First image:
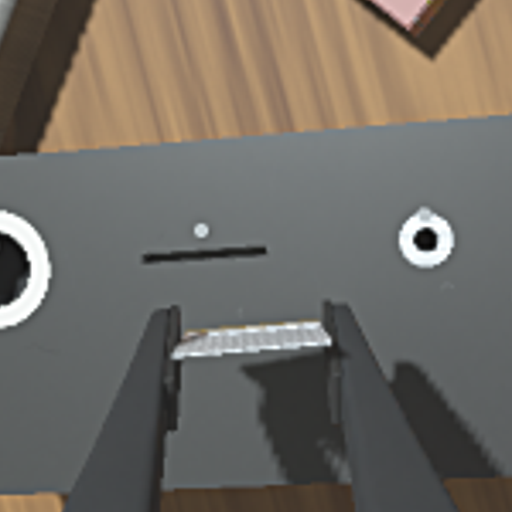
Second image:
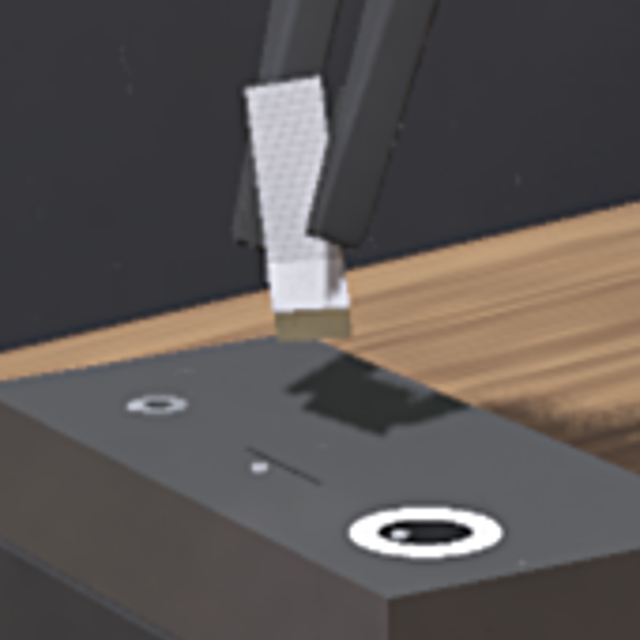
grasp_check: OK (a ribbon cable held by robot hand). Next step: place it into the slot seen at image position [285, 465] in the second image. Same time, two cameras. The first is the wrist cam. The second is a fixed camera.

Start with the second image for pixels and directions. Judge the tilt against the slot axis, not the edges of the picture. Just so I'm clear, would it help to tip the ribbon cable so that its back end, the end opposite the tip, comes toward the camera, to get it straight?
Yes
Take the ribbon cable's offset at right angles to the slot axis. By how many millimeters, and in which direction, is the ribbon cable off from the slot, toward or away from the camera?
13.5 mm away from the camera
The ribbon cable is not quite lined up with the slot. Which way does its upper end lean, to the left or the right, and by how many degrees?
To the left, 7°
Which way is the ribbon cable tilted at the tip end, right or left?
Right
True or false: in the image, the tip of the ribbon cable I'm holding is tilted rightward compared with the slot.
True
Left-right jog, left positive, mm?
3.9 mm
